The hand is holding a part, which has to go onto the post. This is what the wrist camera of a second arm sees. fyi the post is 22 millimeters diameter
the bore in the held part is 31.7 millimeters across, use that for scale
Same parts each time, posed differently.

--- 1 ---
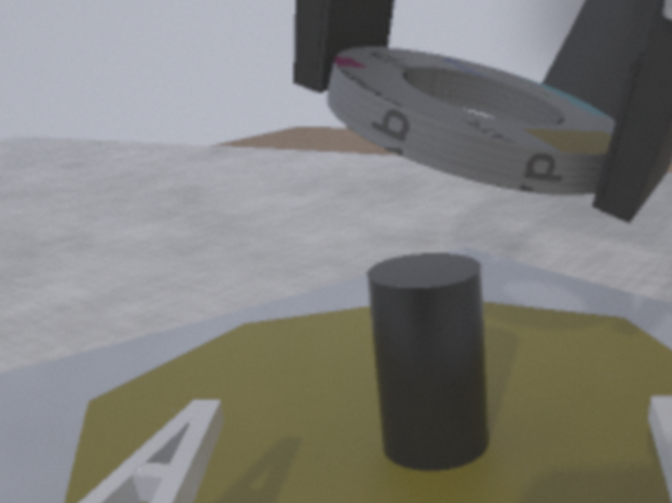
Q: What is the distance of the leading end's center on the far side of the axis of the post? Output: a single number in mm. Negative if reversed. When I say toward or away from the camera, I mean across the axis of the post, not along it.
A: 3
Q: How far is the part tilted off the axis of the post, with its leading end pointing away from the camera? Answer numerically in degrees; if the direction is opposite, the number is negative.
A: 8
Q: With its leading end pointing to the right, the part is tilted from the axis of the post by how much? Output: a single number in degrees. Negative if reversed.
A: -18
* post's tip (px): (424, 269)
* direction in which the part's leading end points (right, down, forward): [-0.25, 0.91, 0.34]

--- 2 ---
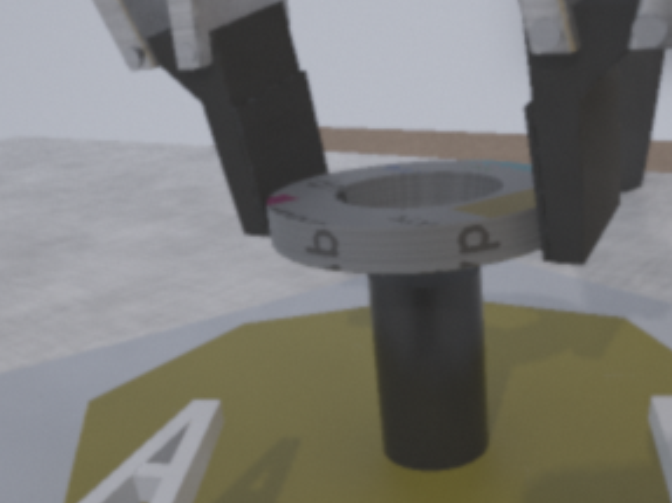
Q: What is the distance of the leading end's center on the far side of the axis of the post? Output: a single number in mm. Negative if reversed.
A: 0
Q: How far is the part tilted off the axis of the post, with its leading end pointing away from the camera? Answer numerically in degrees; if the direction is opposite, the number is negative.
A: 0
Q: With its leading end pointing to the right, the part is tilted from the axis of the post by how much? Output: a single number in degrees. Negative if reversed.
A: 0
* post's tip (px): (424, 269)
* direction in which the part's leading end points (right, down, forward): [0.07, 0.98, 0.21]

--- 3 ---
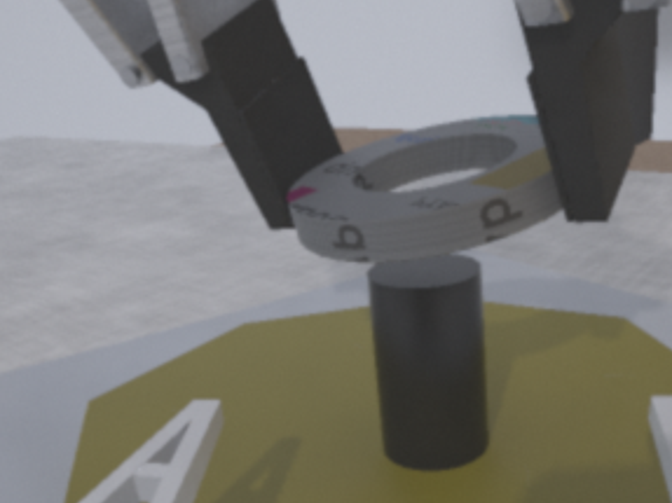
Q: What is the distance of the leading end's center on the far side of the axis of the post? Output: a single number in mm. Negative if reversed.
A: 2
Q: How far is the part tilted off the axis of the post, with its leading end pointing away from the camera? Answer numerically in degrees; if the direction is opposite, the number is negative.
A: 6
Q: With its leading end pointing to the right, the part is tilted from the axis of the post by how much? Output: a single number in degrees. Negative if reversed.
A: 9
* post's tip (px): (424, 269)
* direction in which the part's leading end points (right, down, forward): [0.22, 0.93, 0.30]

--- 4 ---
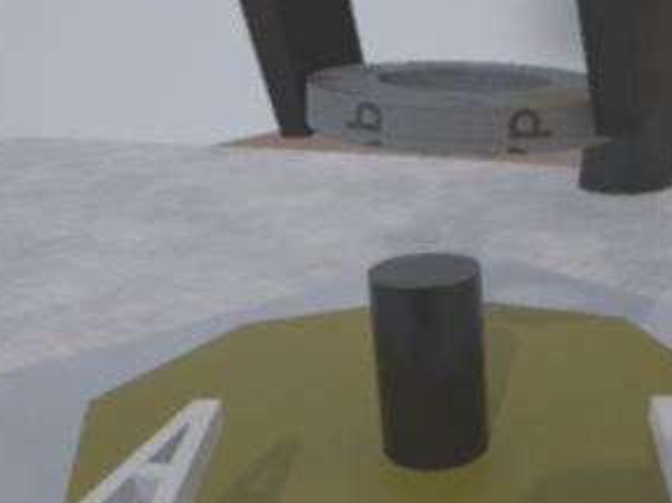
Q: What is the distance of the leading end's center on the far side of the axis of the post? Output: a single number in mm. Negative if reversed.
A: -2
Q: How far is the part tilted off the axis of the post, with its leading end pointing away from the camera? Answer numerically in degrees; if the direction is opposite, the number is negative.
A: 3
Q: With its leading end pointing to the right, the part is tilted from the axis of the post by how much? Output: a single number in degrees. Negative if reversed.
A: -5
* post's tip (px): (424, 269)
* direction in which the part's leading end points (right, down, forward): [-0.01, 0.96, 0.26]

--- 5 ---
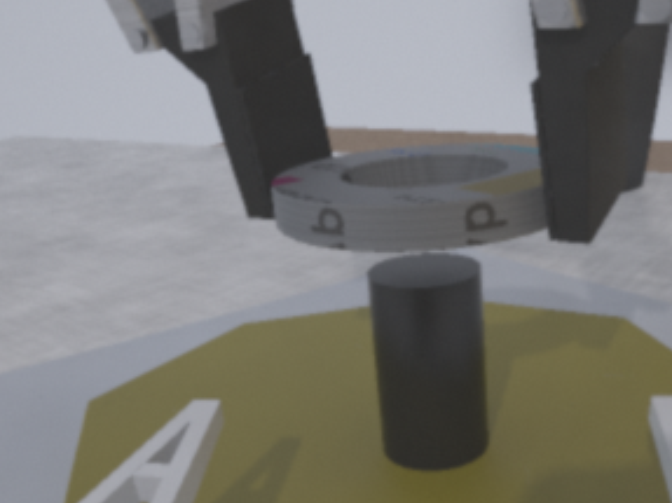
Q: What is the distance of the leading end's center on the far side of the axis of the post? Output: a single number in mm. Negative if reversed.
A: 0
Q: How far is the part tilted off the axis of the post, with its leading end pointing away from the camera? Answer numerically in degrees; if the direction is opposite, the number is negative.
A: 0
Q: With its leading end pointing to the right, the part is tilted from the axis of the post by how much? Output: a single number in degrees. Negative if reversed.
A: 0
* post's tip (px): (424, 269)
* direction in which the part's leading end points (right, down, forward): [0.07, 0.98, 0.21]

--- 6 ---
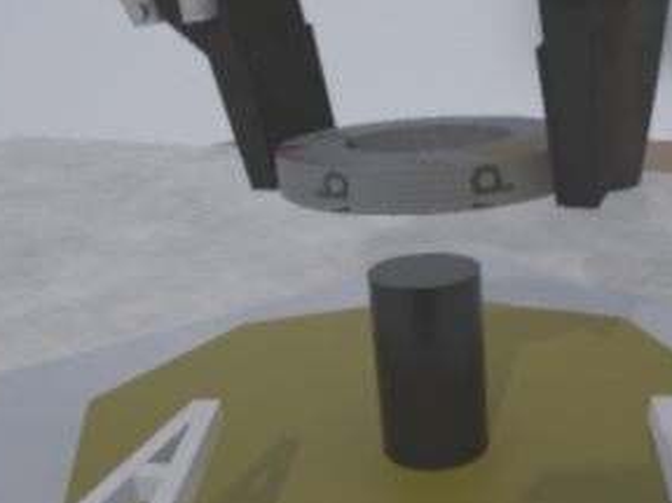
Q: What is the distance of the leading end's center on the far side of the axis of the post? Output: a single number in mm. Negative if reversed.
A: 0
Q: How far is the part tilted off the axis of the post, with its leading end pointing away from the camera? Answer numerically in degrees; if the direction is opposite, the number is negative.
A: 0
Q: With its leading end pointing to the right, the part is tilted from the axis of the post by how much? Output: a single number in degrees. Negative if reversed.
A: 0
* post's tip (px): (424, 269)
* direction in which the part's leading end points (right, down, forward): [0.07, 0.97, 0.22]

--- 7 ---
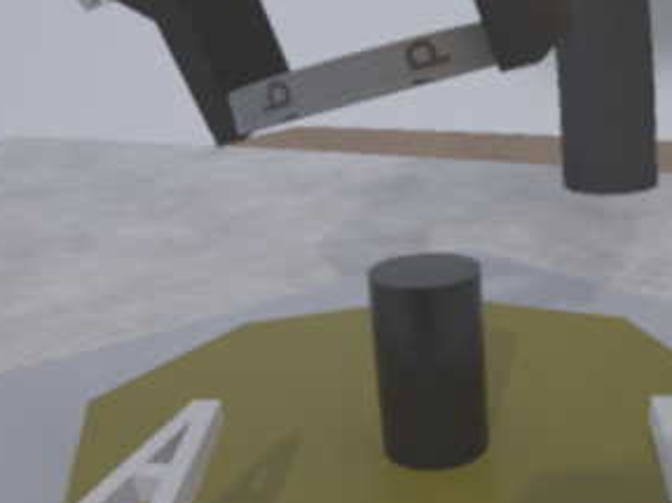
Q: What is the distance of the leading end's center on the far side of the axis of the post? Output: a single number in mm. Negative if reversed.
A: 3
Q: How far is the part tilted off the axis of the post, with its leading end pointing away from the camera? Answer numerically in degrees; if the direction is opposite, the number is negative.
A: -5
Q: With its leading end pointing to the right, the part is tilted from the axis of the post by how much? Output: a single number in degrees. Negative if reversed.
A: 11
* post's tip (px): (424, 269)
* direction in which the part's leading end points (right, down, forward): [0.26, 0.96, 0.12]

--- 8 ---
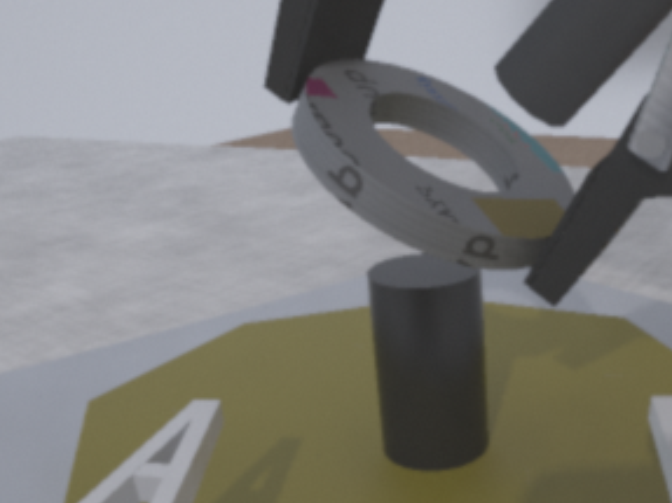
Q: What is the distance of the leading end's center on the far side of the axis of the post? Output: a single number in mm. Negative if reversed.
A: 5
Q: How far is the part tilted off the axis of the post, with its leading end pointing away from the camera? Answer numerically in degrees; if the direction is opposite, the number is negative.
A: 19
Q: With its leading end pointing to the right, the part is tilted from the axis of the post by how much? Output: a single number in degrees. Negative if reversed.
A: -28
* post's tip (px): (424, 269)
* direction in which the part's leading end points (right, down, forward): [-0.42, 0.78, 0.46]
